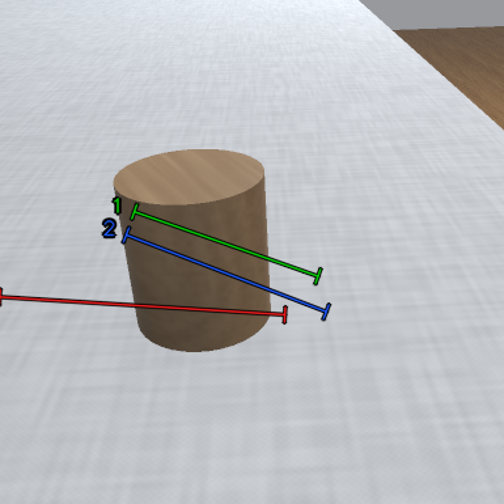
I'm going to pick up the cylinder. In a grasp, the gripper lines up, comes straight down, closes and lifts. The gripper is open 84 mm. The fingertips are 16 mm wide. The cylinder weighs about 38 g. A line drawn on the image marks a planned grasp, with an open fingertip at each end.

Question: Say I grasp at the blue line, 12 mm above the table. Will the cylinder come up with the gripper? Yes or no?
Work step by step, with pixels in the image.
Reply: Open fingertips: (126, 234) and (326, 311)
Way in: clear.
The fingers overlap it by 34 mm from their tips.
Width at the pads: 41 mm
Once gripped, the pads press on it head-on.
Weight: about 38 g
Center of mass: (197, 246), 6 mm horizontally from the middle of where it's gripped
The pads can hold that.
Answer: Yes
